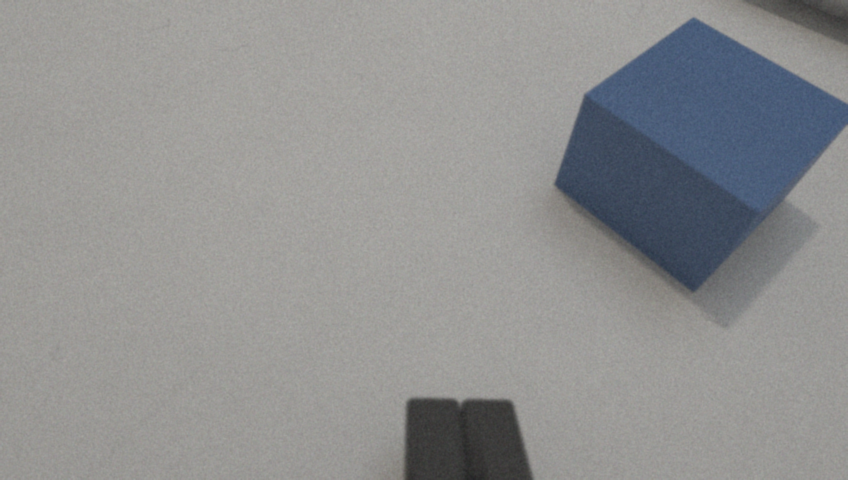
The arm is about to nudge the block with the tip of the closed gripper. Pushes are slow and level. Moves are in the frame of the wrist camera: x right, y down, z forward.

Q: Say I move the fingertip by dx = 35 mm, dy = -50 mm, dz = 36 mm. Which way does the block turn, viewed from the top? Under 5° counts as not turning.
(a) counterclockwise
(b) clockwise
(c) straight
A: b
